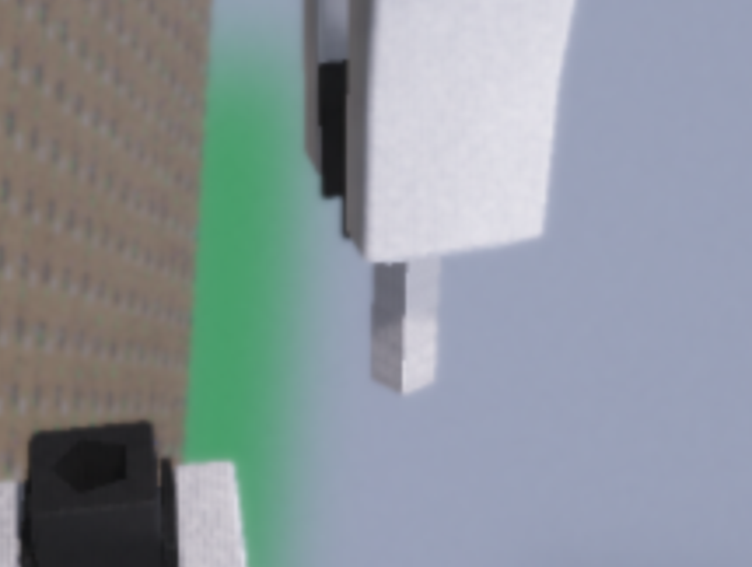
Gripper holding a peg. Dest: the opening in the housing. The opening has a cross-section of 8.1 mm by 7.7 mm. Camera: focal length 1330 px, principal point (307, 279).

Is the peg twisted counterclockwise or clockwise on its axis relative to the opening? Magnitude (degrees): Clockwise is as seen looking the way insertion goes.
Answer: 6 degrees counterclockwise
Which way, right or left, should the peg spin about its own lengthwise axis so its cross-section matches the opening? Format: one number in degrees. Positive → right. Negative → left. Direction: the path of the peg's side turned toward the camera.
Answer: -6
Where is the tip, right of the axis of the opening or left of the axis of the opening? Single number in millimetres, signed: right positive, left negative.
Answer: +33.0
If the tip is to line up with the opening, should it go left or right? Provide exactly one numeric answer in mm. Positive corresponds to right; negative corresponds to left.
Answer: -33.0
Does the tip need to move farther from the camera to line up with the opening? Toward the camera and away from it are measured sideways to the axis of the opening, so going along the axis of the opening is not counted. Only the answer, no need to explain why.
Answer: no
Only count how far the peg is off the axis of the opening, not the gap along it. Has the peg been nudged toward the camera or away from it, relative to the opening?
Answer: Away from it
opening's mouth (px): (92, 464)
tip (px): (401, 373)
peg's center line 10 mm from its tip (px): (404, 298)
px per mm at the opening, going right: 9.8
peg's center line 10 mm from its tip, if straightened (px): (405, 300)
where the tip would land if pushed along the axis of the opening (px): (401, 385)
